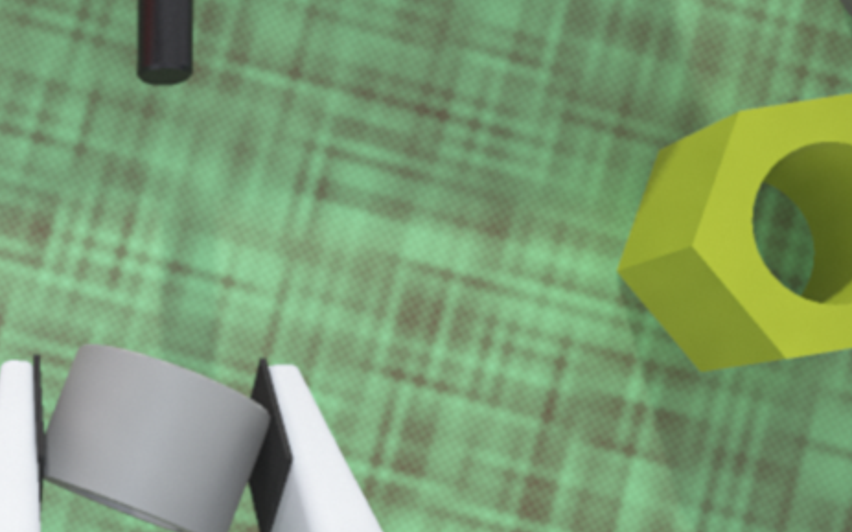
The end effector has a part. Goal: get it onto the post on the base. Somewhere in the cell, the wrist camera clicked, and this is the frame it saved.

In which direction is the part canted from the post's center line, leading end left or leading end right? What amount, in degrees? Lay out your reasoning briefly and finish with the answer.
Leading end at [173, 383]
10 mm back along its center line: [142, 462]
If it were straight, that would be at [173, 468]
The difference has a component of 30.3 px left
At about 8.67 px/mm, that's 30.3 / 8.67 = 3.5 mm
Its rear end leans asin(3.5 / 10) = 20° that way, so its leading end points right
Answer: 20° right
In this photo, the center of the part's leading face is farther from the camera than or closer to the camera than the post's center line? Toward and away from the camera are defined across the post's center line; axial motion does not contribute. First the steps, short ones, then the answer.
Leading end at [173, 383], post at [164, 77]
Gap along the axis ≈ 38.6 mm
Pushed straight on, it lands at [175, 58]
Its miss has a component of 18.6 px closer to the camera
Scale that way ≈ 3.05 px/mm
Offset = 18.6 / 3.05 = 6.1 mm
Answer: Closer
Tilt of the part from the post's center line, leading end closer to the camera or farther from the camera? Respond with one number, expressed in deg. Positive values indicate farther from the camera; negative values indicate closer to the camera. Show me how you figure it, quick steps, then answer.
If it were straight, the part would be seen about 85° from end-on
It's seen about 81° from end-on
Its rear end leans 85 - 81 = 4° closer to the camera, so its leading end points farther from the camera
Answer: 4
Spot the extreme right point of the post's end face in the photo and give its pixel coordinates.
[189, 76]
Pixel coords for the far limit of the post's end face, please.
[164, 85]
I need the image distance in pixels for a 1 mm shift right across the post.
8.2
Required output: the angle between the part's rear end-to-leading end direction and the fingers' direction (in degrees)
46
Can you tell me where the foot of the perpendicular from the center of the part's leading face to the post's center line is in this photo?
[162, 387]
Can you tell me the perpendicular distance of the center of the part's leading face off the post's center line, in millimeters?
6.2
